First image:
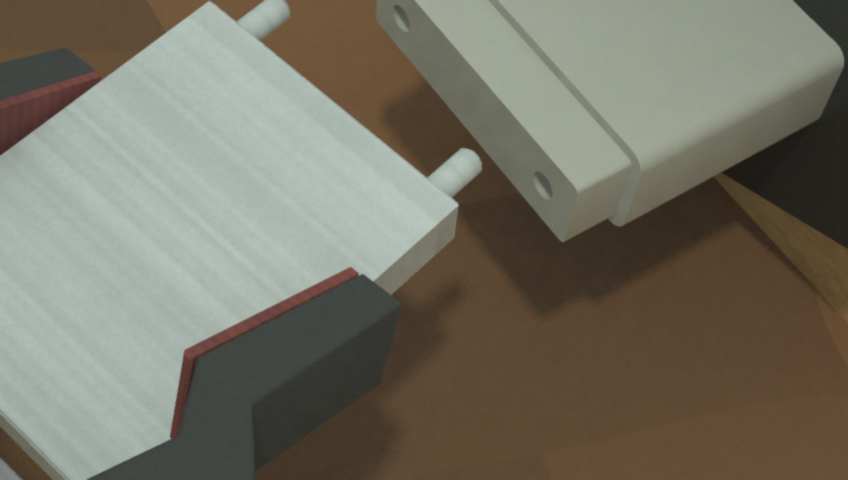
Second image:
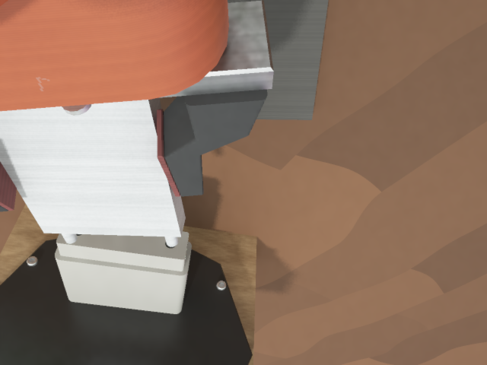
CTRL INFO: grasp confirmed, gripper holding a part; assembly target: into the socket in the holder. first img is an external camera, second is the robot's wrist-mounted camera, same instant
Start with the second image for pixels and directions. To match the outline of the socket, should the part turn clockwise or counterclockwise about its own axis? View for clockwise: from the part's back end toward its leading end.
counterclockwise
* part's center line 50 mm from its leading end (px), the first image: (100, 304)
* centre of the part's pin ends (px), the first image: (375, 79)
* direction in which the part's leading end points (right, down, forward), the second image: [0.05, 0.71, 0.70]
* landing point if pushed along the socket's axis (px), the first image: (469, 35)
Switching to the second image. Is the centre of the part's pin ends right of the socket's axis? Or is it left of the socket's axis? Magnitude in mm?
left, 1 mm
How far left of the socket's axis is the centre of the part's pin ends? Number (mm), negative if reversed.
+1
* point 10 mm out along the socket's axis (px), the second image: (124, 223)
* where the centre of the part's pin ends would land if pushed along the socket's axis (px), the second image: (123, 263)
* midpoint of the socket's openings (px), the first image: (469, 99)
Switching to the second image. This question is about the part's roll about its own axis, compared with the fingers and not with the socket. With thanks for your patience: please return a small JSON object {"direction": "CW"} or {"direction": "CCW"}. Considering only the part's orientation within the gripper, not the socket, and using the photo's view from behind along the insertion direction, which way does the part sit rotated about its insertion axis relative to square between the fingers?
{"direction": "CW"}
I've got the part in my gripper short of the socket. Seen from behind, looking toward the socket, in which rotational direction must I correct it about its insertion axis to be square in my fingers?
Counter-clockwise
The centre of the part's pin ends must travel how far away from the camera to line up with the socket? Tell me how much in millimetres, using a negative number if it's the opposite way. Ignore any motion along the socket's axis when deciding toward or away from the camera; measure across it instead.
+12
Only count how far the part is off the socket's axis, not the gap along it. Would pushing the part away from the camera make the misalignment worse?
No
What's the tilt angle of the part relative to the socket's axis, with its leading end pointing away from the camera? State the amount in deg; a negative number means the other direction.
-8
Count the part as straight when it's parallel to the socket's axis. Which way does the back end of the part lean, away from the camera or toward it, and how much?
Away from the camera, 8 degrees.
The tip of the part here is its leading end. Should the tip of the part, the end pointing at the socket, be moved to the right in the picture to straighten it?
No
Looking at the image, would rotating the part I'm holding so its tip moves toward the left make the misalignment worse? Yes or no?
No
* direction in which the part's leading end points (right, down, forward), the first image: [0.68, -0.61, 0.39]
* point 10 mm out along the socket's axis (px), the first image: (414, 125)
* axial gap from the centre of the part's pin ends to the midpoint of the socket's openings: 16 mm
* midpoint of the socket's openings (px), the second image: (125, 237)
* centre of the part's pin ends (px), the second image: (121, 241)
